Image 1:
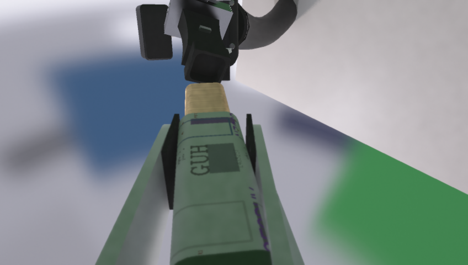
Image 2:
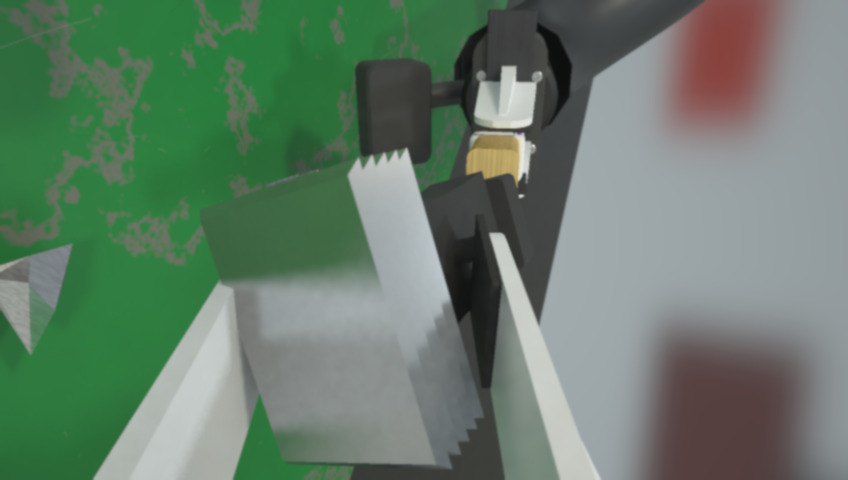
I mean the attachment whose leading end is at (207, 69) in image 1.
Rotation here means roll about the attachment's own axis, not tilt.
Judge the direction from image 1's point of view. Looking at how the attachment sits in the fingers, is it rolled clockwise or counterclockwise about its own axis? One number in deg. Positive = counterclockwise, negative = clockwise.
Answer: -18
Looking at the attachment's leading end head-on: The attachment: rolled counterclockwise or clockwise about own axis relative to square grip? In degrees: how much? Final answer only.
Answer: clockwise, 18°
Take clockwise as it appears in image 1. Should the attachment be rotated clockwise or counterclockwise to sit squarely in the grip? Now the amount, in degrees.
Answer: counterclockwise, 18°
